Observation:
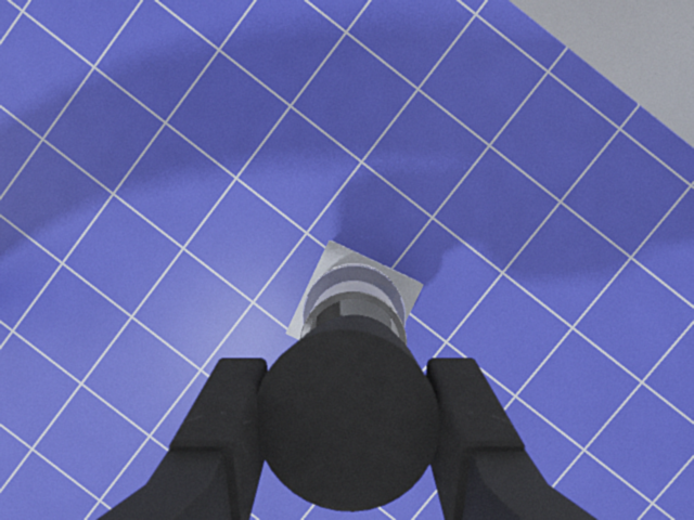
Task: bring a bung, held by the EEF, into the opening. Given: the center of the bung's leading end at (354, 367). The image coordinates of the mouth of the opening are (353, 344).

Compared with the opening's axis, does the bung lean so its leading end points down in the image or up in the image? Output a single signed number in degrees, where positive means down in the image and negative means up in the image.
1
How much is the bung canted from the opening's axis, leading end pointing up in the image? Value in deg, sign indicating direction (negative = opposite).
-1
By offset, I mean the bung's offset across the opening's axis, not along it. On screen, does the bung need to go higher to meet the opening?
No
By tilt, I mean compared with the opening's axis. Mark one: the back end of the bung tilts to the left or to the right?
left
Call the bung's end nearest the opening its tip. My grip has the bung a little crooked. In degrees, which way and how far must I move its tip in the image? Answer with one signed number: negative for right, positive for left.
3°
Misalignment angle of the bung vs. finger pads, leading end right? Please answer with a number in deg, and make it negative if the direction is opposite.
4
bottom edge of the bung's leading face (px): (354, 420)
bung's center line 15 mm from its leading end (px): (350, 392)
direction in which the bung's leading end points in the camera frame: [0.07, -0.04, 1.00]
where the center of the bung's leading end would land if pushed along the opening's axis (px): (354, 336)
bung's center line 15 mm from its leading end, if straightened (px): (354, 392)
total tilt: 3°
